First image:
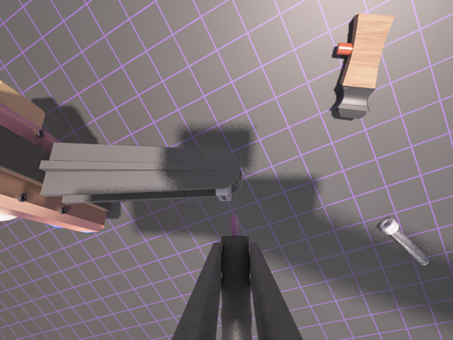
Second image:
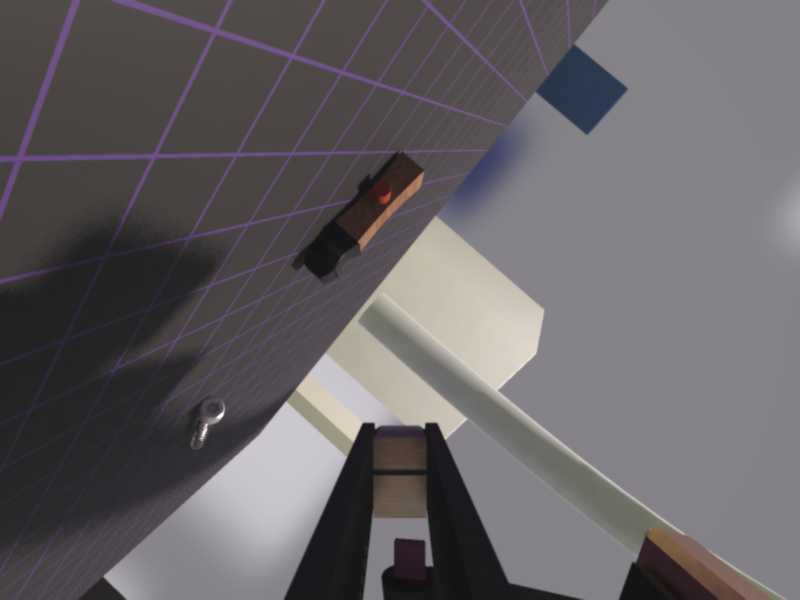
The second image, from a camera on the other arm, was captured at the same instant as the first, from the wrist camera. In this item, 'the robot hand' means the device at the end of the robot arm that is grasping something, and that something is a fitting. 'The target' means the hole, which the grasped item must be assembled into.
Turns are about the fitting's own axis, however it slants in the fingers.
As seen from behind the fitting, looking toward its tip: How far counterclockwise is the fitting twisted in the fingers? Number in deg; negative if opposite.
15
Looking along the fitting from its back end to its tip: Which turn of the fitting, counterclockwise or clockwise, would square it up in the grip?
Clockwise
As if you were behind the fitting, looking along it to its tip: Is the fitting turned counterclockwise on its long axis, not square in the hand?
Yes
